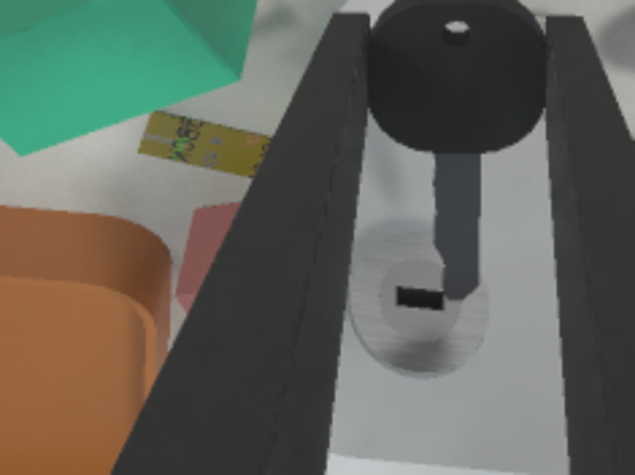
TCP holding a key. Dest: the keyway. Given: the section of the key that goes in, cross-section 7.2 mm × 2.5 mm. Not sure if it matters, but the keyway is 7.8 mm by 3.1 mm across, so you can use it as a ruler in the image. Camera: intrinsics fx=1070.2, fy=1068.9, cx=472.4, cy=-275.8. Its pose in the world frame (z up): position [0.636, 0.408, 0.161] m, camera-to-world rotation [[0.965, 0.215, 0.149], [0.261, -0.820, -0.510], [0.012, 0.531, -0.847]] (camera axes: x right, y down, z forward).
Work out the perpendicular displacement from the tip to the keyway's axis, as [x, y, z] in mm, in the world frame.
[-4.1, -0.2, -2.7]

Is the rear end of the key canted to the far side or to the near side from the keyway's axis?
Far side

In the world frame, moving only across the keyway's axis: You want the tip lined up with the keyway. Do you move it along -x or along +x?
-x

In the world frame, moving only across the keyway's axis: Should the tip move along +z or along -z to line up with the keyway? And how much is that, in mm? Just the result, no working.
-z, 2.7 mm

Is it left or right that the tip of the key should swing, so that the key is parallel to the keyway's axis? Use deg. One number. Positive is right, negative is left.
-15

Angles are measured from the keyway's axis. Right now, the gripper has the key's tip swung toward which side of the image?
Right

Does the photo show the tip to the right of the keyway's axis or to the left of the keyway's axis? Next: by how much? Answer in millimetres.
Right, 4.7 mm

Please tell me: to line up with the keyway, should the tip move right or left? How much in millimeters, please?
Left, 4.7 mm

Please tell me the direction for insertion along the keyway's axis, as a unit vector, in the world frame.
[0.04, -1.00, 0.00]

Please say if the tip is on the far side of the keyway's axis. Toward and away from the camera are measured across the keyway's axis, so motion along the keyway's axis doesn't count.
No

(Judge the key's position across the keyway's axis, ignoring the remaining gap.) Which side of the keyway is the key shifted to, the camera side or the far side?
The camera side, 1.2 mm.
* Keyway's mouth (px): (420, 298)
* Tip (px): (454, 294)
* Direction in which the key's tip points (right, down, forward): [-0.01, 0.95, 0.32]
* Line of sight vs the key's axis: 43°
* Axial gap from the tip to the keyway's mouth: 6.8 mm
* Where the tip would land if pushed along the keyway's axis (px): (445, 318)
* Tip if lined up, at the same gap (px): (429, 274)
